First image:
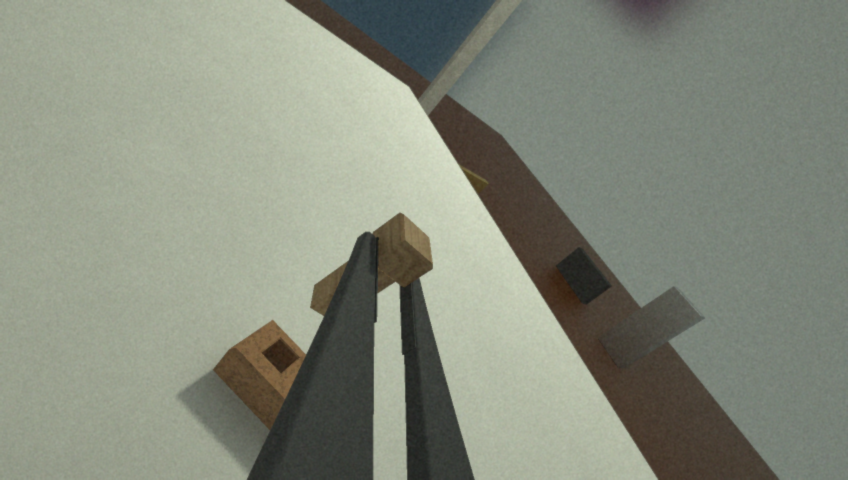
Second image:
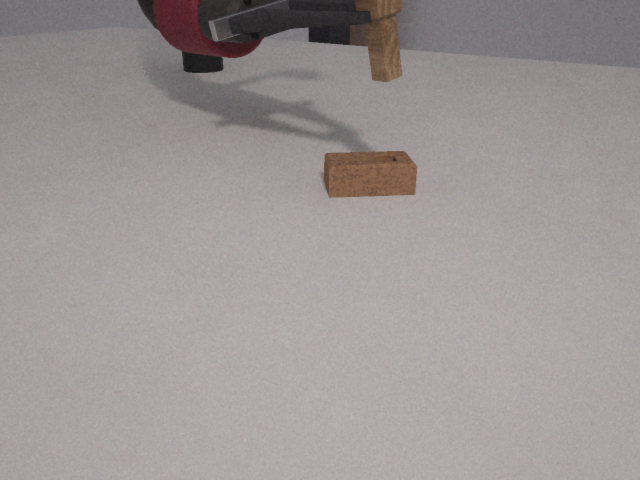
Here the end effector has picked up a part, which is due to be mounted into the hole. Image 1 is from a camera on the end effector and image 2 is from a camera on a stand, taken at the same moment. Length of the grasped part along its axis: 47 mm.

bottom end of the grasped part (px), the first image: (323, 303)
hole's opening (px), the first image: (280, 355)
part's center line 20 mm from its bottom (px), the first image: (361, 277)
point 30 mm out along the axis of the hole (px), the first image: (316, 316)
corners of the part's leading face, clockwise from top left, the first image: (314, 284), (336, 299), (333, 322), (309, 307)
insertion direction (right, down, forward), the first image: [-0.63, 0.65, 0.42]
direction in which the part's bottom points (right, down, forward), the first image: [-0.77, 0.52, 0.36]
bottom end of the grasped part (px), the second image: (387, 78)
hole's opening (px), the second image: (385, 158)
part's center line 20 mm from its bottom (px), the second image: (382, 40)
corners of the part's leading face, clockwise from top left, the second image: (372, 80), (387, 74), (402, 75), (387, 82)
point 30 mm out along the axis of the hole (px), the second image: (387, 104)
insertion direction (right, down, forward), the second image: [0.00, 0.90, 0.43]
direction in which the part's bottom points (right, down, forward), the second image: [0.18, 0.85, 0.49]
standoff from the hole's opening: 43.0 mm
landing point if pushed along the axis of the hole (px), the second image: (383, 155)
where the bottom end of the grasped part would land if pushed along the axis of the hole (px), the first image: (270, 362)
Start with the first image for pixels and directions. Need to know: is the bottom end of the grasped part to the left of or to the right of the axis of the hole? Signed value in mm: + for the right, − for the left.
-1.2
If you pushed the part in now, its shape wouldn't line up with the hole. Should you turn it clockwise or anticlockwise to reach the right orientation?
Turn it clockwise.
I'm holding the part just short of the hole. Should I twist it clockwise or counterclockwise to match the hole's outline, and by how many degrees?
Clockwise, 33 degrees.
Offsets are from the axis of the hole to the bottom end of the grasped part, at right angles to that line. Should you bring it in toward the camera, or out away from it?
Out away from it
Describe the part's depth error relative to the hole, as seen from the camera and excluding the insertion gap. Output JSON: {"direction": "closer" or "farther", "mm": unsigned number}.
{"direction": "closer", "mm": 6.2}
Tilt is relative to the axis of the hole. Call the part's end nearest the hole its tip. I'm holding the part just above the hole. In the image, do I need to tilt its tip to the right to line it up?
Yes
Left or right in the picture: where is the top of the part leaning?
Right
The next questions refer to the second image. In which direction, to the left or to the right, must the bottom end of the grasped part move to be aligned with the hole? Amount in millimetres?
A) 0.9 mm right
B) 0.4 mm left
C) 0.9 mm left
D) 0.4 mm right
A
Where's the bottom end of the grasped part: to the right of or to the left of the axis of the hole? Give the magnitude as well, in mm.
0.9 mm left
